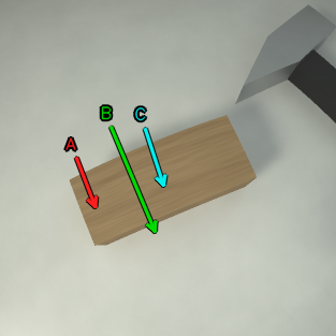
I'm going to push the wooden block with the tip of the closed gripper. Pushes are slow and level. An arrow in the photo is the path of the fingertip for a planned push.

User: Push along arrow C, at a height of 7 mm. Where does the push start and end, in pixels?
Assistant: From (145, 129) to (163, 185)

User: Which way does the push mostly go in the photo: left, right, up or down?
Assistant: down

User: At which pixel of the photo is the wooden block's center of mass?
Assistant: (162, 181)

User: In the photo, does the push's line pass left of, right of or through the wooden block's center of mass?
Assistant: Through it

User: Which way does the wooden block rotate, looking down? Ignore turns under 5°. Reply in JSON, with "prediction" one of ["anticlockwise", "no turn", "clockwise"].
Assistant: {"prediction": "no turn"}
